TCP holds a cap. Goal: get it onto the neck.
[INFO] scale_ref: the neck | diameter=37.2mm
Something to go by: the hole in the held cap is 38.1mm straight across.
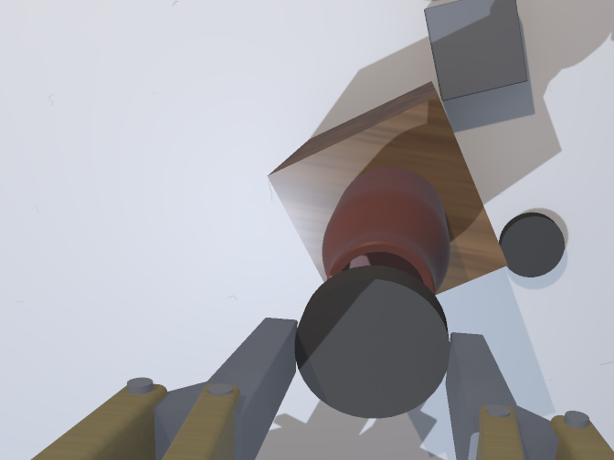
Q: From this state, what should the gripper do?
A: It's lined up and straight, so push it straight on.
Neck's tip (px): [380, 295]
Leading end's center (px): [374, 334]
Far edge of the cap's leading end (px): [365, 397]
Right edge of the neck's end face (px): [432, 302]
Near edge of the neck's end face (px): [387, 244]
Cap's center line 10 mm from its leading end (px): [372, 349]
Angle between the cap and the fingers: 7 degrees
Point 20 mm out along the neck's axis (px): [376, 318]
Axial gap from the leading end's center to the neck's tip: 31 mm
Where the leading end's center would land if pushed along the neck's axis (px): [380, 295]
